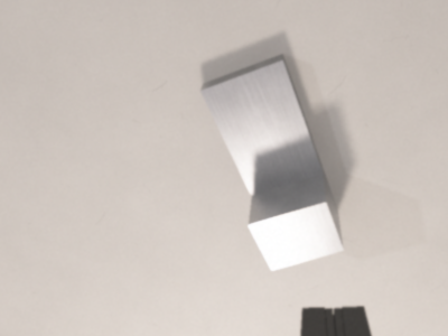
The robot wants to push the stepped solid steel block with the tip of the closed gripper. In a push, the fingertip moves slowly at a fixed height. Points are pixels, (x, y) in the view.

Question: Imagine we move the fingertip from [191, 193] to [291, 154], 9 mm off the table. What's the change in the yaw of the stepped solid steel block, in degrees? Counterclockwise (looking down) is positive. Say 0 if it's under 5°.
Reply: -43
